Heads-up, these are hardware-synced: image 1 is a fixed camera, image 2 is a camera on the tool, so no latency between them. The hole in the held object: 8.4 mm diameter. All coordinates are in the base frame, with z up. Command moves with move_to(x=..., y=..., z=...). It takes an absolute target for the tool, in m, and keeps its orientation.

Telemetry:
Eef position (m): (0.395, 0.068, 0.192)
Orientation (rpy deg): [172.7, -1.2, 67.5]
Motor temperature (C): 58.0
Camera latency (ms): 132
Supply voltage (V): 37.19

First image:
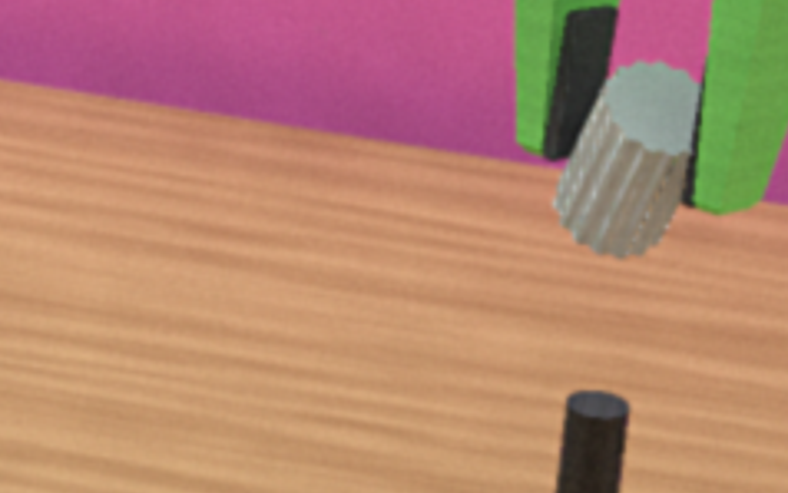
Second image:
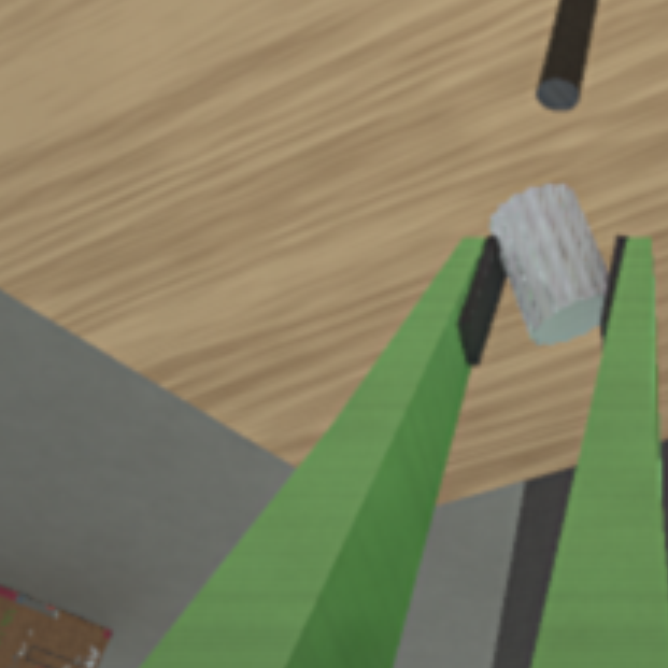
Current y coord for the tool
0.068 m
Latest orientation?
[172.7, -1.2, 67.5]
